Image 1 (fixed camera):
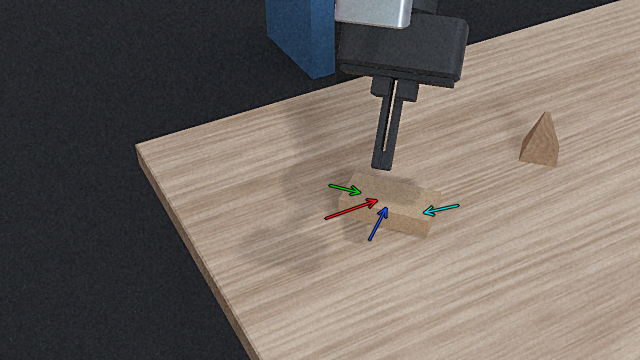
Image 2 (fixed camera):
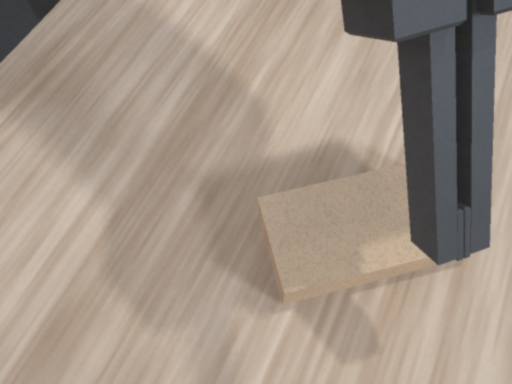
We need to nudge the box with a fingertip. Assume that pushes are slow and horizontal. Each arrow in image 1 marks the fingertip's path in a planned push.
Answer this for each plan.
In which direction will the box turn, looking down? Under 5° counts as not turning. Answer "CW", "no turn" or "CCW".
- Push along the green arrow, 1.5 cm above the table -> no turn
